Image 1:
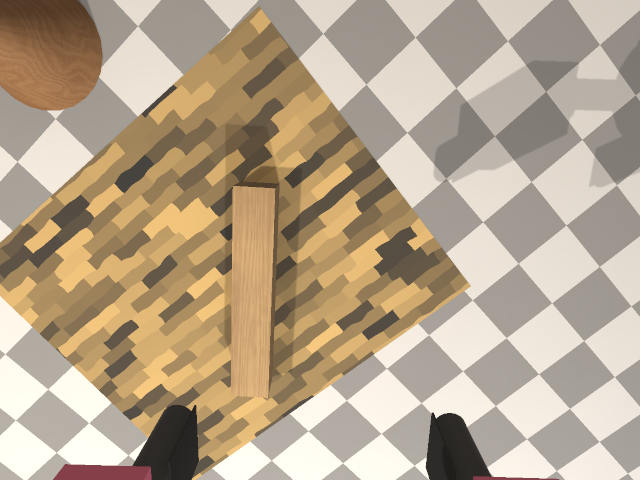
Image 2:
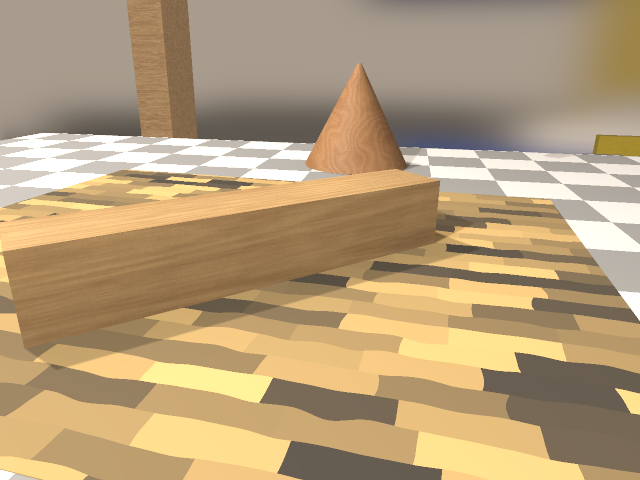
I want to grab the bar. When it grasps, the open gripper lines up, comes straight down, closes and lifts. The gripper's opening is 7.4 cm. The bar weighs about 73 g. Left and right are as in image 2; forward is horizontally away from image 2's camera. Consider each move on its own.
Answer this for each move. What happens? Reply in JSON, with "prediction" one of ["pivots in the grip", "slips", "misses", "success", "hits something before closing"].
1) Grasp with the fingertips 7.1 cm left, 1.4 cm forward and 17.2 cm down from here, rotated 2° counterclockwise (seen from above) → {"prediction": "success"}
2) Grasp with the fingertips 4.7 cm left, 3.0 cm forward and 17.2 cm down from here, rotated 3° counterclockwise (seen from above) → {"prediction": "success"}
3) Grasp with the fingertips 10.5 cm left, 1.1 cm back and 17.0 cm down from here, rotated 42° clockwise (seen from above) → {"prediction": "slips"}
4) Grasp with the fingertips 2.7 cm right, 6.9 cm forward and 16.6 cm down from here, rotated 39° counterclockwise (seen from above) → {"prediction": "slips"}
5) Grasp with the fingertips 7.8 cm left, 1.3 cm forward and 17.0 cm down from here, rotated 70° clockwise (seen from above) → {"prediction": "hits something before closing"}
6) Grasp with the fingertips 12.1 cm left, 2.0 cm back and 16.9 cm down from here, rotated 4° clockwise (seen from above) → {"prediction": "misses"}
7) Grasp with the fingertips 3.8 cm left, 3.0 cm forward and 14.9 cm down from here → {"prediction": "misses"}
